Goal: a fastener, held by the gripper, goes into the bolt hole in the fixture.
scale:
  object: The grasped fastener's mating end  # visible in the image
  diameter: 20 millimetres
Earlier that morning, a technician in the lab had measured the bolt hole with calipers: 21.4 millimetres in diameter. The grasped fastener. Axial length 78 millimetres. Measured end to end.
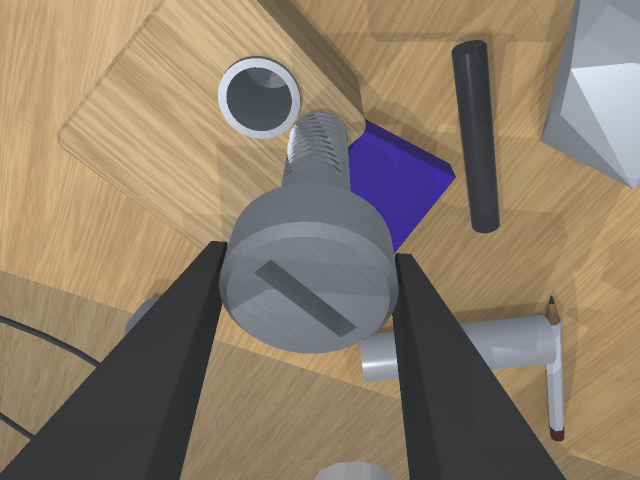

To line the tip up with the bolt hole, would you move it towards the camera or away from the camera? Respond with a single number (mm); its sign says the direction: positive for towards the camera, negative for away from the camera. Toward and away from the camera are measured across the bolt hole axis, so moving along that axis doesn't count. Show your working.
Tip at [318, 137], bolt hole at [259, 100]
Gap along the axis ≈ 2.3 mm
Pushed straight in, it lands at [318, 135]
Its miss has a component of 23.8 px away from the camera
Scale that way ≈ 2.84 px/mm
Offset = 23.8 / 2.84 = 8.4 mm
Final answer: 8.4
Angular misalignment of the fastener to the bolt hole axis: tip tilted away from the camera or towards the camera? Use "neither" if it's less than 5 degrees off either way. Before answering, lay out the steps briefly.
Tip at [318, 137]
50 mm back along its center line: [313, 224]
If it were straight, that would be at [317, 221]
The difference has a component of 2.9 px away from the camera
At about 3.25 px/mm, that's 2.9 / 3.25 = 0.9 mm
Its tail end leans asin(0.9 / 50) = 1° that way, so its tip points towards the camera
Final answer: neither
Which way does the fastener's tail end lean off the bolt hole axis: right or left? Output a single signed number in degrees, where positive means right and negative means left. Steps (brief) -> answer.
Tip at [318, 137]
50 mm back along its center line: [313, 224]
If it were straight, that would be at [317, 221]
The difference has a component of 3.3 px left
At about 3.92 px/mm, that's 3.3 / 3.92 = 0.8 mm
Its tail end leans asin(0.8 / 50) = 1° that way, so its tip points right
Final answer: -1
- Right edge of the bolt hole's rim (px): [291, 106]
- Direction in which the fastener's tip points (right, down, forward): [0.03, -0.61, 0.79]
